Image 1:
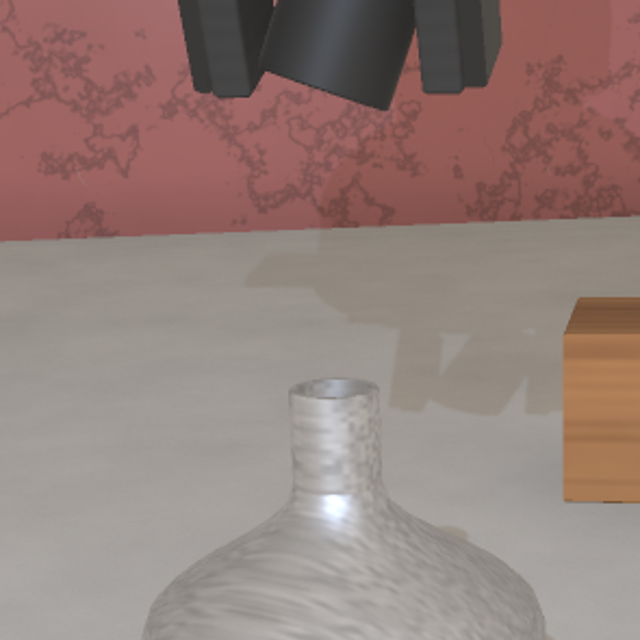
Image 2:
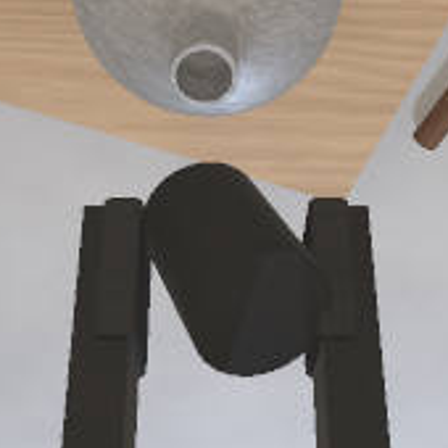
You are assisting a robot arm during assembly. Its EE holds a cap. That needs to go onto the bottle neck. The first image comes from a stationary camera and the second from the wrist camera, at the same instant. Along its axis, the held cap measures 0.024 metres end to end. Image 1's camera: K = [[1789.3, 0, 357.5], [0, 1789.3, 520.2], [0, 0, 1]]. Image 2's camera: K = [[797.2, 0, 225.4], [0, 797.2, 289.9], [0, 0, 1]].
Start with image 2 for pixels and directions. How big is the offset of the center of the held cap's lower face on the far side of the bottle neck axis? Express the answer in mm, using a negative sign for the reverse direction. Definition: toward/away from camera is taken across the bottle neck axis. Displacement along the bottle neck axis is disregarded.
1

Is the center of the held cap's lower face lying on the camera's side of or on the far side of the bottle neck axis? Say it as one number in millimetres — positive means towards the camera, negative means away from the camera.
-1

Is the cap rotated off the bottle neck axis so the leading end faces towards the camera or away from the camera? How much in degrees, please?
Away, 10°

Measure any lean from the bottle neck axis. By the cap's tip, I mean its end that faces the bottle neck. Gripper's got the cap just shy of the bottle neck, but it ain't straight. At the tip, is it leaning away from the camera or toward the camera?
Away

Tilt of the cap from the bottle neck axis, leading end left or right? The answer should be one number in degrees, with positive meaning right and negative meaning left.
-18

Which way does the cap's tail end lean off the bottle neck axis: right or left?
Right
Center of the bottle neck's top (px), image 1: [333, 388]
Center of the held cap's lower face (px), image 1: [322, 90]
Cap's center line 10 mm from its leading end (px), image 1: [347, 11]
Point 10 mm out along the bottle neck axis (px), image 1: [330, 313]
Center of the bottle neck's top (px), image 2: [204, 76]
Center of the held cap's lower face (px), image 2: [201, 218]
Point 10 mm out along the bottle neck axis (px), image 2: [202, 107]
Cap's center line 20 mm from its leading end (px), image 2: [251, 297]
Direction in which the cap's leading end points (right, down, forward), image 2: [-0.32, -0.54, 0.78]
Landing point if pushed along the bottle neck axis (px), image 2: [206, 80]
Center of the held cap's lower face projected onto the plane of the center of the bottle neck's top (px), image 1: [334, 389]
